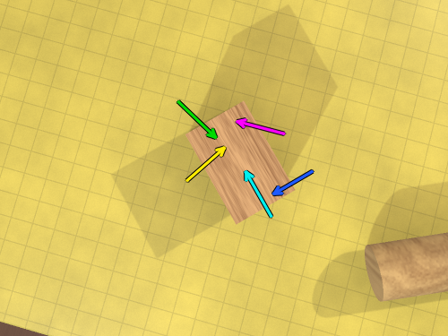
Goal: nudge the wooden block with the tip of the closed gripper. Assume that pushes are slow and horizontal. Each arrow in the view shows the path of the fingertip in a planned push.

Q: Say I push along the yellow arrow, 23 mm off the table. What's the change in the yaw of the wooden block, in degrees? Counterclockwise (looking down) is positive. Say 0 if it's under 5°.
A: -17
